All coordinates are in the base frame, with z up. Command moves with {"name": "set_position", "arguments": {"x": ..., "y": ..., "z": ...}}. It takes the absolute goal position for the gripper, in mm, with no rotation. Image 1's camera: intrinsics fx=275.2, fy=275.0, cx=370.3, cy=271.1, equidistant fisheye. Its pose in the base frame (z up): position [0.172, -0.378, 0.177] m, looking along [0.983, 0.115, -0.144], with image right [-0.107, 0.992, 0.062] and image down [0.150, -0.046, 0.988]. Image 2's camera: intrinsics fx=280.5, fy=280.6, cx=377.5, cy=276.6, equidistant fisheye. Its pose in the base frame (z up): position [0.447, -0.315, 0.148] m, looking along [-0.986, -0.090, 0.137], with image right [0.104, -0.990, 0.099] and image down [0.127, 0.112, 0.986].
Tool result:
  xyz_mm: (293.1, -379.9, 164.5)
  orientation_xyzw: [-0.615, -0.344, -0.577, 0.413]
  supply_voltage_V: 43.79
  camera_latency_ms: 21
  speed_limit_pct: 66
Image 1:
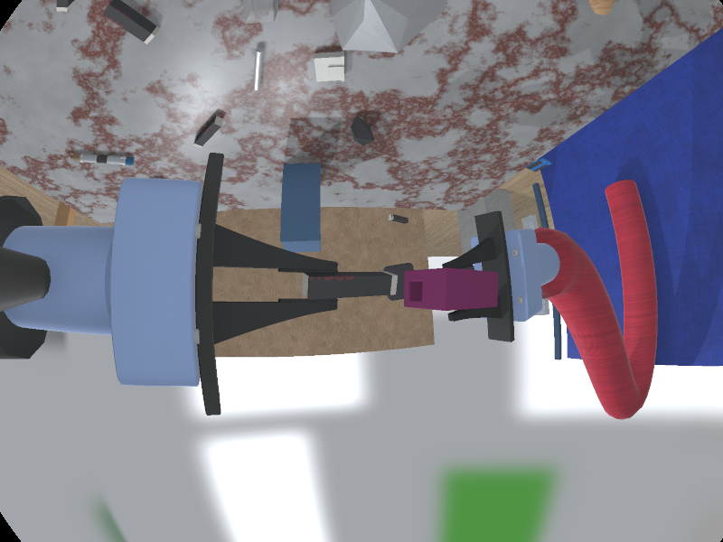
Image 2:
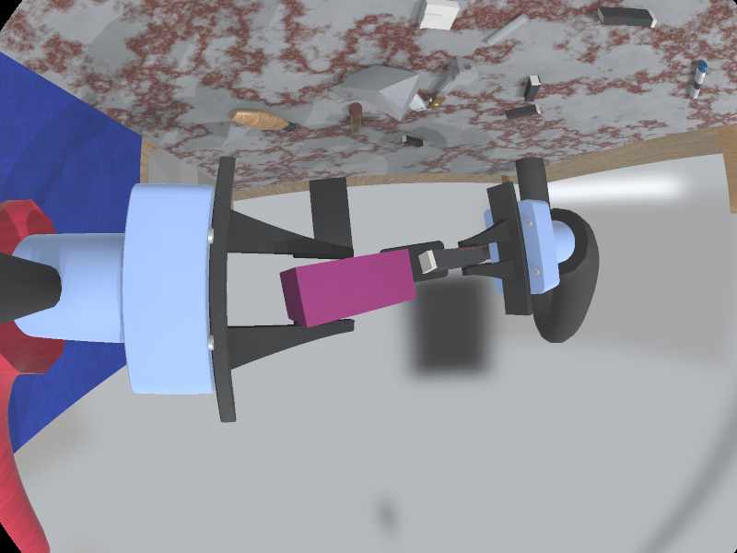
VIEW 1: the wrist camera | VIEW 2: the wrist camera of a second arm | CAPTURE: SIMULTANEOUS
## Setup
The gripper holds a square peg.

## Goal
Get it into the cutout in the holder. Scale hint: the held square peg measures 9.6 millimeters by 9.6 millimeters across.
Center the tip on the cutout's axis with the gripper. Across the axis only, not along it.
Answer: {"name": "set_position", "arguments": {"x": 299.7, "y": -383.0, "z": 167.7}}
